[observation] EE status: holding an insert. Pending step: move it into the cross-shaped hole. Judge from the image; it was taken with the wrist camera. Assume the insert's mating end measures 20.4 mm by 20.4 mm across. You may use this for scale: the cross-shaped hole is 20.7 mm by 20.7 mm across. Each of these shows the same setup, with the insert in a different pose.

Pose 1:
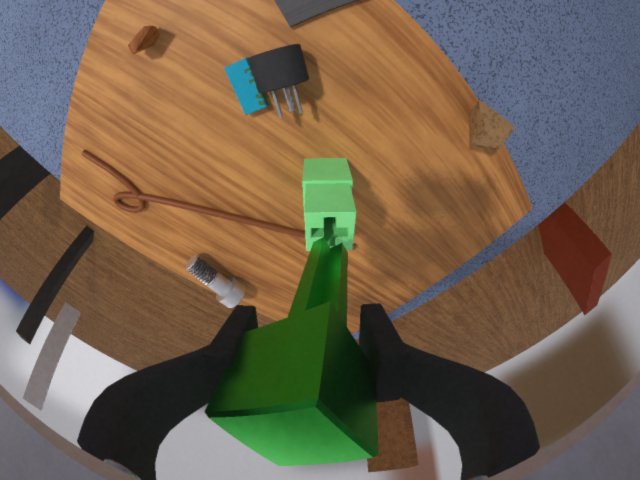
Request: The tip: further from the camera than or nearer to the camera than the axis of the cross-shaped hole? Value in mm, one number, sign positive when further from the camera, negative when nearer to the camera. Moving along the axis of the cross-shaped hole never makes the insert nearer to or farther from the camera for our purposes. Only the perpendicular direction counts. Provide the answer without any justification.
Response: 5

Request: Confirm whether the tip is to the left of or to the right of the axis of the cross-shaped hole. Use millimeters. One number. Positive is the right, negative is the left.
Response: -2
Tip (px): [327, 255]
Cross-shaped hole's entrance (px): [330, 232]
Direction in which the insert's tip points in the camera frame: [0.10, -0.35, 0.93]
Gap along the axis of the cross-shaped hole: 12 mm

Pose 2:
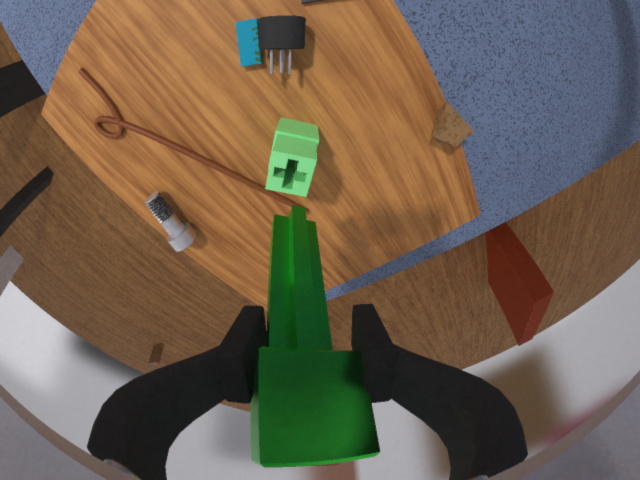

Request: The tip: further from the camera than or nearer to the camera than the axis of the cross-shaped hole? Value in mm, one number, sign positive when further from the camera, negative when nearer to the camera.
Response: 3

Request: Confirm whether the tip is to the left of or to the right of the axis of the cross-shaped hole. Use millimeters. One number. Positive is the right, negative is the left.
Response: 4
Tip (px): [293, 222]
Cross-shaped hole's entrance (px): [290, 175]
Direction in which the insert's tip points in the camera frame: [-0.10, -0.67, 0.73]
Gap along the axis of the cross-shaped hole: 44 mm

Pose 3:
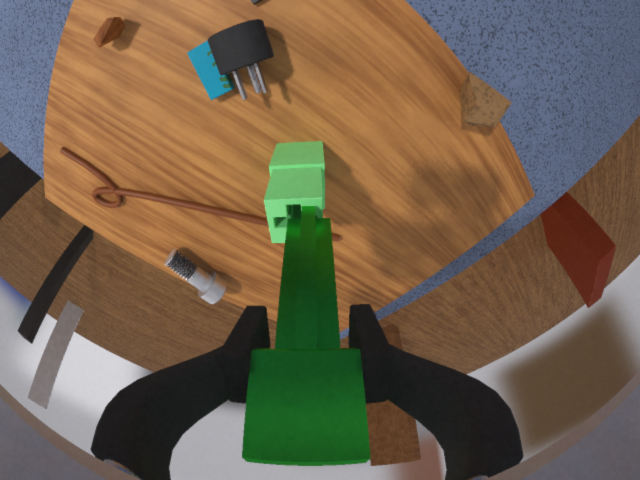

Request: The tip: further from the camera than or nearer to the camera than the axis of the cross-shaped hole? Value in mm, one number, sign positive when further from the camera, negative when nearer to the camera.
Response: -1

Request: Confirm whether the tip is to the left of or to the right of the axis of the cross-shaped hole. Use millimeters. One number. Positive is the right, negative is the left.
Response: 7
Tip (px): [309, 223]
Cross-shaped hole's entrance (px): [295, 222]
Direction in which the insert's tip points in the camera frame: [-0.02, -0.67, 0.74]
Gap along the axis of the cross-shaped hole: 1 mm

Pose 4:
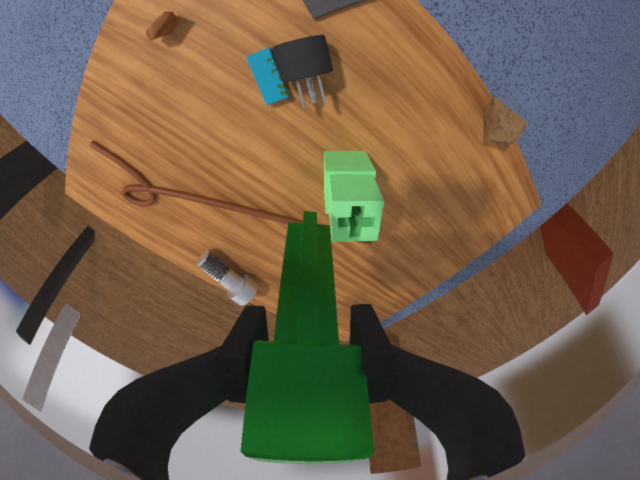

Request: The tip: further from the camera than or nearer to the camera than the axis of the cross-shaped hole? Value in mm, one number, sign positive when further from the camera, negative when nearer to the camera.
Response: -8

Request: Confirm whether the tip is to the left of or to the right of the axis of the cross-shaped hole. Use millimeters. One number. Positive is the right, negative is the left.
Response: -25
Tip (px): [308, 228]
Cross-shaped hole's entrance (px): [356, 222]
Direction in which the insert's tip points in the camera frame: [-0.02, -0.62, 0.79]
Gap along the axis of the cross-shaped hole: 11 mm

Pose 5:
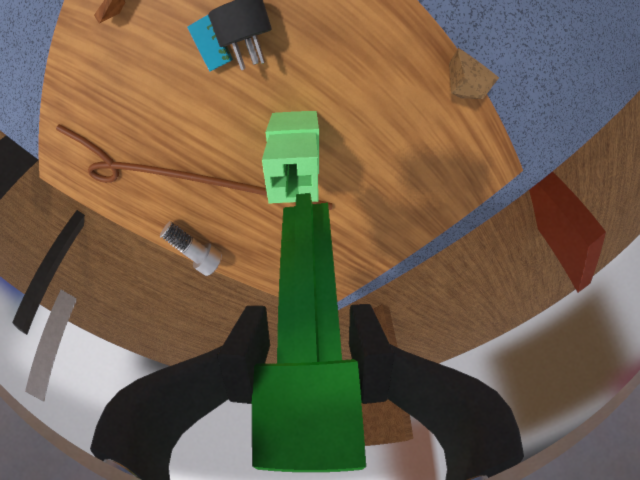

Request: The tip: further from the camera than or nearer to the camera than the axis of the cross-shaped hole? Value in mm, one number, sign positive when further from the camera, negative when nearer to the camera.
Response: 2

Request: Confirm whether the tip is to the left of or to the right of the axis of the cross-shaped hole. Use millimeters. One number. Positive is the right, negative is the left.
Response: 8
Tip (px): [306, 209]
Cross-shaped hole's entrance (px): [291, 181]
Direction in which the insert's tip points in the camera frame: [-0.05, -0.79, 0.62]
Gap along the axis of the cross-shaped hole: 20 mm

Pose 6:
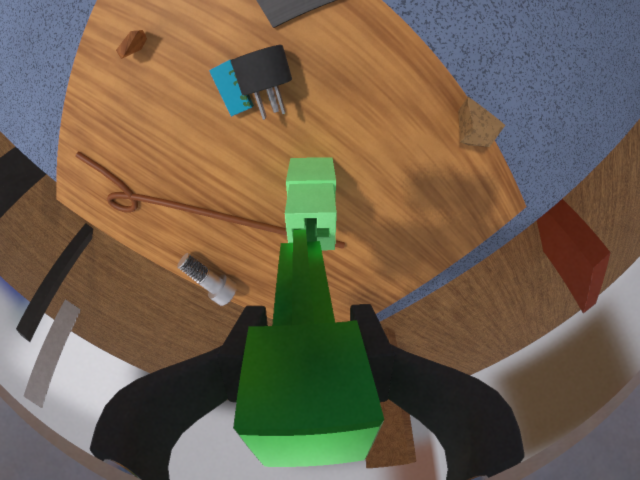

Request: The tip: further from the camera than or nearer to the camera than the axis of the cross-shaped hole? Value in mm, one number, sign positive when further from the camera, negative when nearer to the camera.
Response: 0

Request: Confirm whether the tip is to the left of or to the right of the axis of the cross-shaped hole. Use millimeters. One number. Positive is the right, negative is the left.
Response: -6
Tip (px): [300, 247]
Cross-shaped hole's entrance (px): [311, 233]
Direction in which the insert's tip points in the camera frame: [-0.08, -0.43, 0.90]
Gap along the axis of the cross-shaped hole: 12 mm

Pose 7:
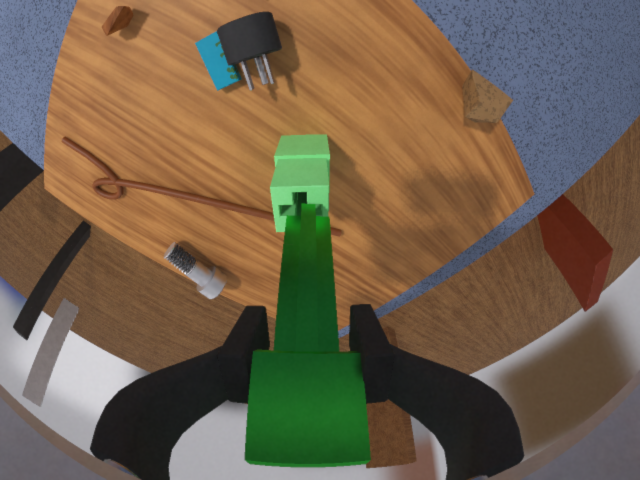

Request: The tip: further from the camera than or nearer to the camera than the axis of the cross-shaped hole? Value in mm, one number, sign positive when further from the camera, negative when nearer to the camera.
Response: 3

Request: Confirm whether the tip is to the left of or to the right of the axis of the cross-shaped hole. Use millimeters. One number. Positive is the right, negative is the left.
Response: 4
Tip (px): [307, 221]
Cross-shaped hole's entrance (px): [300, 210]
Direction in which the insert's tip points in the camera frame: [-0.02, -0.69, 0.72]
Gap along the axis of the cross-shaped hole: 4 mm

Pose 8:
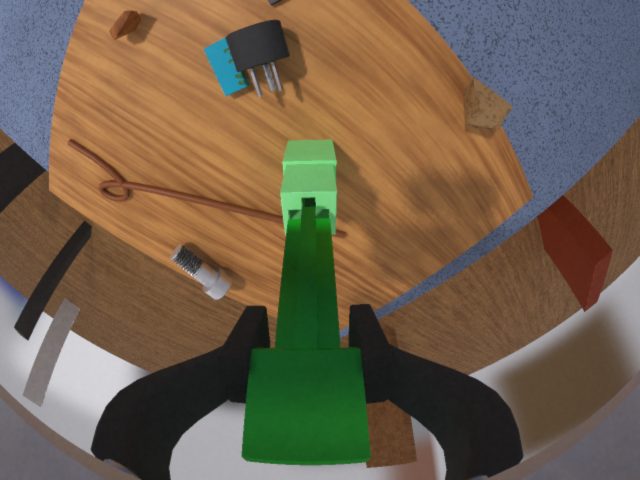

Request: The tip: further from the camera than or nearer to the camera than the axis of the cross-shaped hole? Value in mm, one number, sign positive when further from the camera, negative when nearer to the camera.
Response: 0

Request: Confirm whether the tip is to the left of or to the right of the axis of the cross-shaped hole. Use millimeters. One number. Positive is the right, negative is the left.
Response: 0
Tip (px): [309, 224]
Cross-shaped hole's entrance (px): [309, 215]
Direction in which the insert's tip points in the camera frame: [-0.02, -0.66, 0.75]
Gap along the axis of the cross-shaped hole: 7 mm
